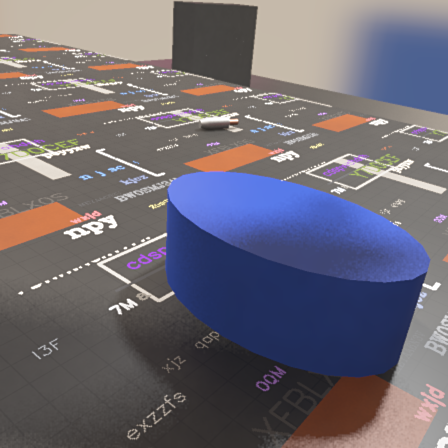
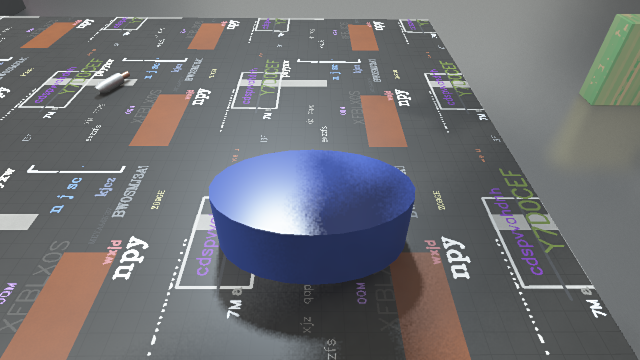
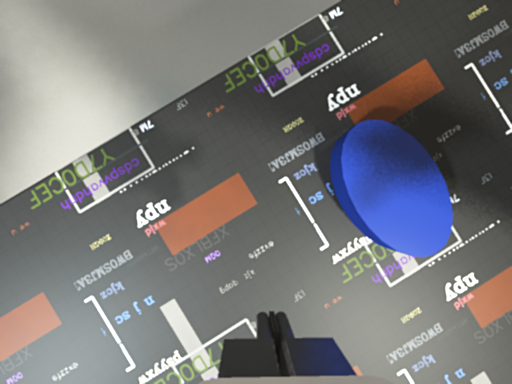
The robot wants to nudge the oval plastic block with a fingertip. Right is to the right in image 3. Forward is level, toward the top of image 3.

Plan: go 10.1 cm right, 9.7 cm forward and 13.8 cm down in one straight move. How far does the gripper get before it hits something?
About 18.1 cm
